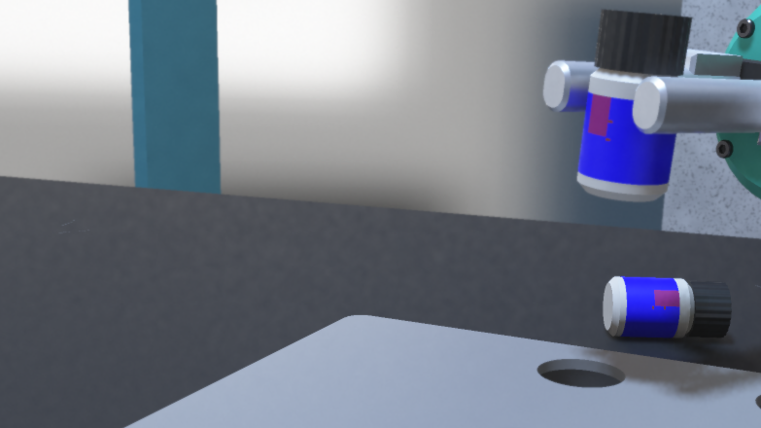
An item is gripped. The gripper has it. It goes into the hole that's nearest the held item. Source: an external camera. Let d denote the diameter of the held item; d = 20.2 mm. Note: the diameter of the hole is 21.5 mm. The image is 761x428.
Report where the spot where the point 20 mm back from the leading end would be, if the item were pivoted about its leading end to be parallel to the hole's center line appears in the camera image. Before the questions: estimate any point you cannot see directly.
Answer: [627, 103]
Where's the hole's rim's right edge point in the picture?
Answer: [625, 376]
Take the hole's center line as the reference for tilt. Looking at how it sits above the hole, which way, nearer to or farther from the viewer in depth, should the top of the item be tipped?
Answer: Away from the viewer
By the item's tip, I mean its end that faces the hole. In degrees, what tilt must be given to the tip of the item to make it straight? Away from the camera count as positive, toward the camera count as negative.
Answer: -4°
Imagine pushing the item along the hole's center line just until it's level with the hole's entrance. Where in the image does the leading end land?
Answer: [605, 383]
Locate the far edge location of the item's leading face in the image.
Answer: [620, 186]
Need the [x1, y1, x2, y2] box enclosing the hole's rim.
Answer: [537, 358, 625, 387]
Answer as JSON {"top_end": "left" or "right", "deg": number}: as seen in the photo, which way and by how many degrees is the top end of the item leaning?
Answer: {"top_end": "right", "deg": 3}
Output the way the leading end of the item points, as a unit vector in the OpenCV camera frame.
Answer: [-0.08, 0.95, 0.30]
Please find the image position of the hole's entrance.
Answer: [581, 372]
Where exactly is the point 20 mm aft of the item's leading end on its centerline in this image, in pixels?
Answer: [633, 104]
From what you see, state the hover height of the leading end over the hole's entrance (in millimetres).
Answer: 45.4
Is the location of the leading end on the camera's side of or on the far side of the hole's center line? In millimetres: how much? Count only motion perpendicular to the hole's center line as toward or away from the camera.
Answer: 6.6 mm to the camera's side
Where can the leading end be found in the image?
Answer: [620, 193]
